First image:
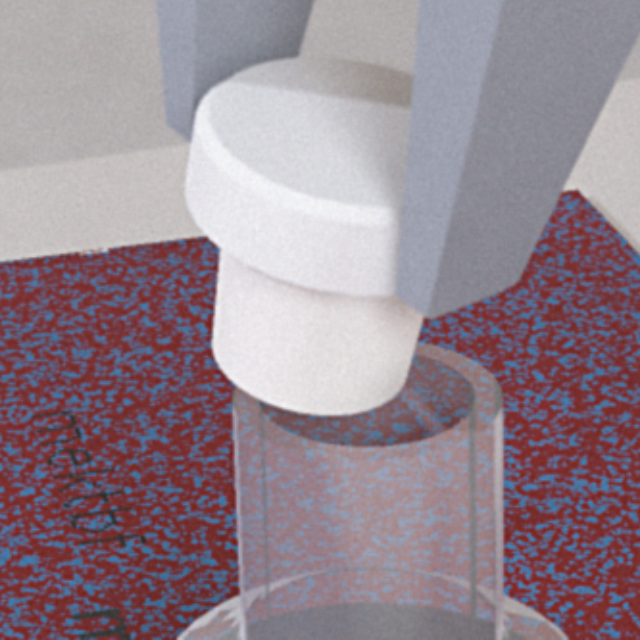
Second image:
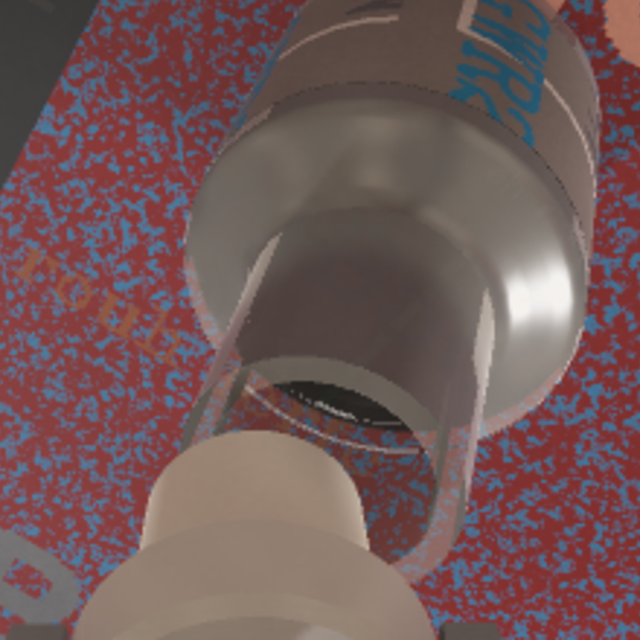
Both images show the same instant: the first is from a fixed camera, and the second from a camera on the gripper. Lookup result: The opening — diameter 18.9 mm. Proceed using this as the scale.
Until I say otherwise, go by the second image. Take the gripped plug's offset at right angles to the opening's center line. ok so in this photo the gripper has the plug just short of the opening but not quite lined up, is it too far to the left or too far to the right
too far to the left
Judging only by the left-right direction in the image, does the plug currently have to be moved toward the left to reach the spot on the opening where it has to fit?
No
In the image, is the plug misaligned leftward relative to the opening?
Yes
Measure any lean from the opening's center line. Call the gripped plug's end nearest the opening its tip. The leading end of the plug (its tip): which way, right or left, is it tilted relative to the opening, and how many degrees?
Left, 13°
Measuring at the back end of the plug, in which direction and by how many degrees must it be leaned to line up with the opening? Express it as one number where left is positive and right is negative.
+13°
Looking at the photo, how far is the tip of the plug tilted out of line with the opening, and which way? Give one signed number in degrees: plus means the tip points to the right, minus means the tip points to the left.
-13°
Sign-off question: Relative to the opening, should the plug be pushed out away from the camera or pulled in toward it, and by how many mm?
In toward the camera, 3 mm
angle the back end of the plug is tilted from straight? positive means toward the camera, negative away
+5°
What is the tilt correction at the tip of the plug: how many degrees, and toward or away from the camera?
5° toward the camera
